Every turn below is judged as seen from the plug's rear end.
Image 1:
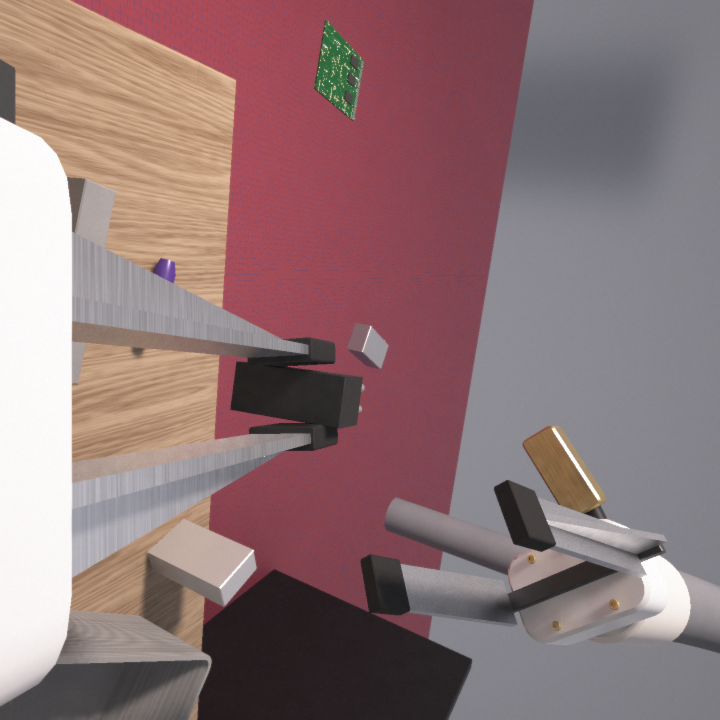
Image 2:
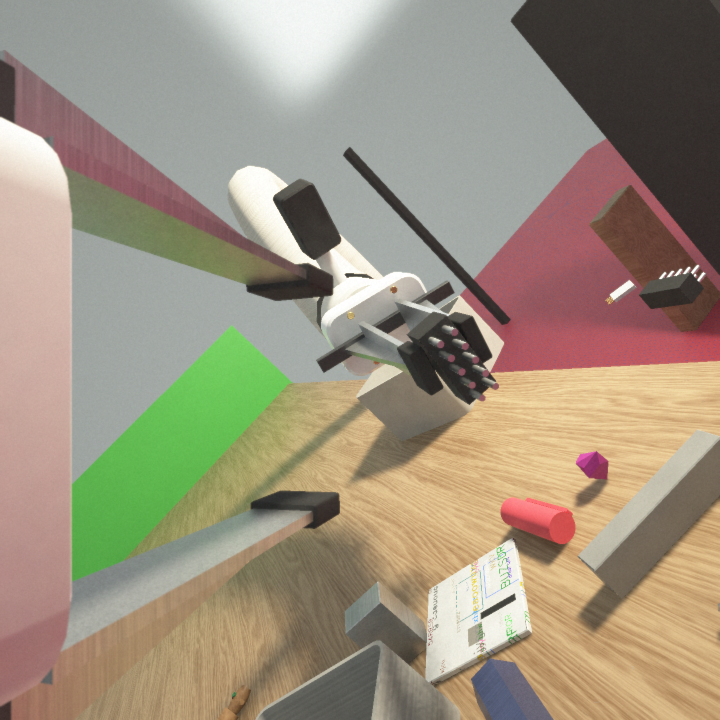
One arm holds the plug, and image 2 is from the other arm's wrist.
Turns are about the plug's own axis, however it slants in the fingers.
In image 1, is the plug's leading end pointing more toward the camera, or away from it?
Away

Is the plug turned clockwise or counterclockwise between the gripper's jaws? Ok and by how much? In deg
Clockwise, 10°

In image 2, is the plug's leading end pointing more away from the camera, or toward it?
Toward

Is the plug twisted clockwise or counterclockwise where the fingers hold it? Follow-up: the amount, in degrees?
Clockwise, 10°
